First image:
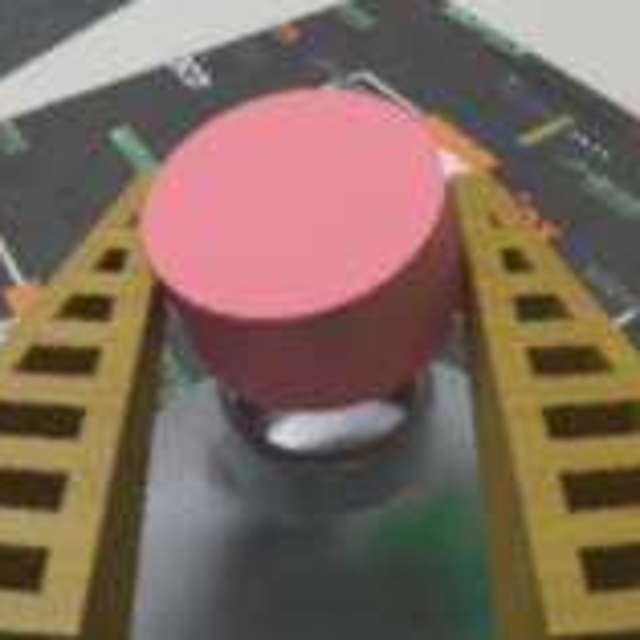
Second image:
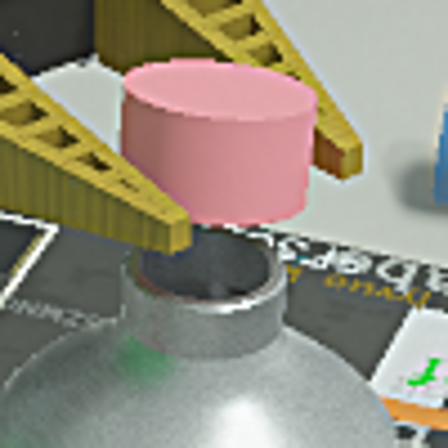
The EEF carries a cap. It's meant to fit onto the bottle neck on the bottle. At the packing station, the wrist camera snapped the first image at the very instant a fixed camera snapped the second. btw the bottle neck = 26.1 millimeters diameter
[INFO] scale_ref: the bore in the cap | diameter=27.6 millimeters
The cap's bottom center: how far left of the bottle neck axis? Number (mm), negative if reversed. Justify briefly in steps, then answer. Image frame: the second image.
Bottom at (210, 195), bottle neck at (205, 265)
Gap along the axis ≈ 13.2 mm
Pushed straight on, it lands at (205, 268)
Its miss has a component of 0.6 px right
Scale that way ≈ 6.23 px/mm
Offset = 0.6 / 6.23 = 0.1 mm
Final answer: -0.1

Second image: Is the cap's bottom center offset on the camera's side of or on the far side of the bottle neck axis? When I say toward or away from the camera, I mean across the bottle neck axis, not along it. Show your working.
The second image: bottom at (210, 195), bottle neck at (205, 265)
The first image: bottom at (324, 296), bottle neck at (324, 380)
Let g be the gap along the axis, d the offset away from the second image's camera, and s the offset to the right in the second image
s ≈ 0.1 mm
In the second image it looks 11.0 mm out along the axis: 0.86 g + 0.51 d = 11.0
In the first image it looks 9.2 mm out along the axis: 0.65 g - 0.54 d + 0.52 s = 9.2
Solving: g = 13.3 mm, d = -0.9 mm
Final answer: camera's side

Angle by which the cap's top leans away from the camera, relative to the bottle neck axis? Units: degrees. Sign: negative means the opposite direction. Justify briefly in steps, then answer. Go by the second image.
Bottom at (210, 195)
10 mm back along its center line: (216, 133)
If it were straight, that would be at (214, 138)
The difference has a component of 6.2 px away from the camera
At about 3.12 px/mm, that's 6.2 / 3.12 = 2.0 mm
Its top leans asin(2.0 / 10) = 12° that way, so its bottom points towards the camera
Final answer: 12
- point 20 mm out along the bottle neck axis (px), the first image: (316, 256)
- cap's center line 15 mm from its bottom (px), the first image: (294, 206)
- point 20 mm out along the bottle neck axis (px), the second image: (212, 154)
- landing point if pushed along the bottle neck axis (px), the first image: (329, 375)
